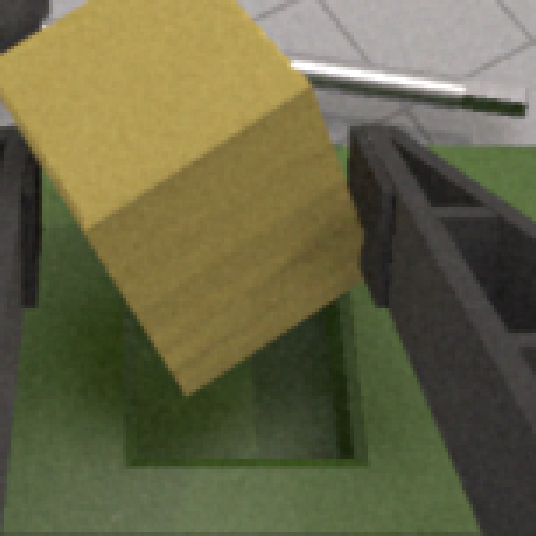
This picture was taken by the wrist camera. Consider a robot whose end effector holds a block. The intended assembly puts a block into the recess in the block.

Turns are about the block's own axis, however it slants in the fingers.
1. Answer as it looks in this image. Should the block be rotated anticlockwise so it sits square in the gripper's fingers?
no
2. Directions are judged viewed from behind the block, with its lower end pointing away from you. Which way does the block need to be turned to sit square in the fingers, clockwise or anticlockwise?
clockwise
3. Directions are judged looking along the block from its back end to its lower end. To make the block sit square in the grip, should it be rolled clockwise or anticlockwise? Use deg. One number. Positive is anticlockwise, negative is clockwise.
-27
